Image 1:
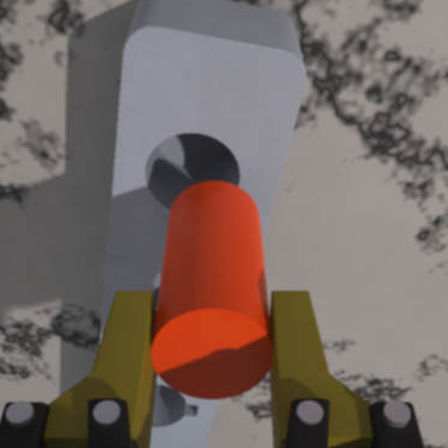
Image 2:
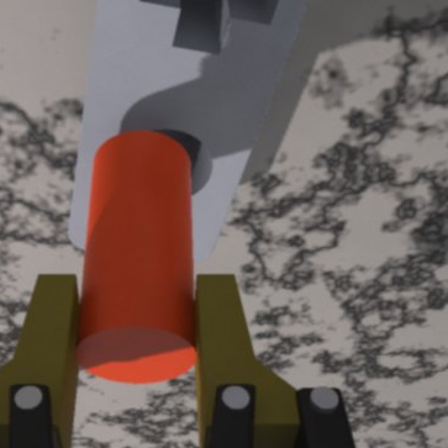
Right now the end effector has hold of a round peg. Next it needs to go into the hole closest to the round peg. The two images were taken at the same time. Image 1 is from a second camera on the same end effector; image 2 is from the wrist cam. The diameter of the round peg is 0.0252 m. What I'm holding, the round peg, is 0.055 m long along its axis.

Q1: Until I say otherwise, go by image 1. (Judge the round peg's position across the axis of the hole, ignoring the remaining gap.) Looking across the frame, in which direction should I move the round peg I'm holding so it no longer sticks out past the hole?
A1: To the left.

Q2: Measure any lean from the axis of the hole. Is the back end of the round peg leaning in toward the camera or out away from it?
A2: toward

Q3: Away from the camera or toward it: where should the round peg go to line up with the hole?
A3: Toward it

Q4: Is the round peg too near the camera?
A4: No

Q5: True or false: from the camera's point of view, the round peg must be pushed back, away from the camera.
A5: False
